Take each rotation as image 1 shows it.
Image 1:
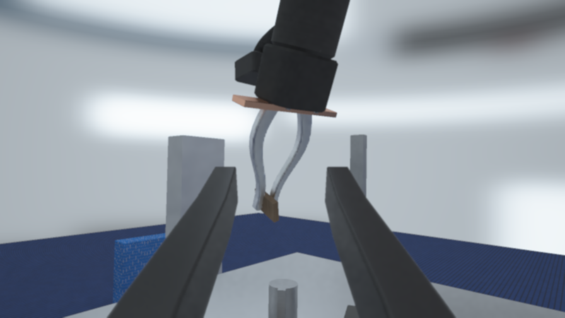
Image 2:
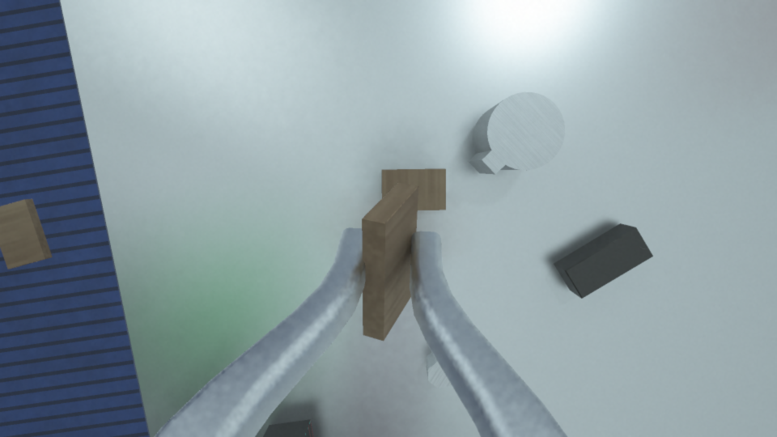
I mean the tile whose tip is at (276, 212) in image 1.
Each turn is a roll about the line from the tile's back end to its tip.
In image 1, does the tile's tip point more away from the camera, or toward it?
Toward
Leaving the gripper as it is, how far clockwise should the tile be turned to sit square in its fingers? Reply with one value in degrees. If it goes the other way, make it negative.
19
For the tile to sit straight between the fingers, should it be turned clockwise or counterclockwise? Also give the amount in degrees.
19° clockwise
